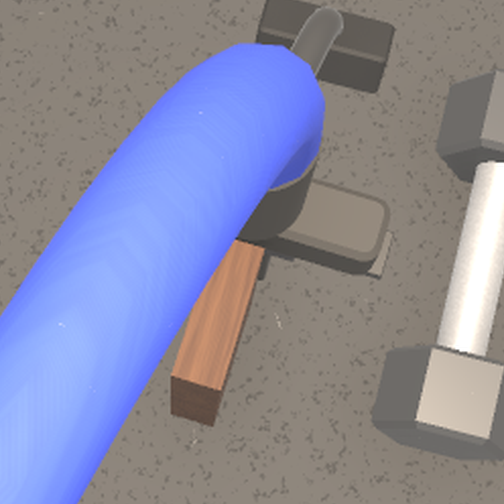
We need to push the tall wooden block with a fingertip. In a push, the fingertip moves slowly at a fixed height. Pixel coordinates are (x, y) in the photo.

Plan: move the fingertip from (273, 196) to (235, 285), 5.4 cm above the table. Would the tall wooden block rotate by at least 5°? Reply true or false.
false
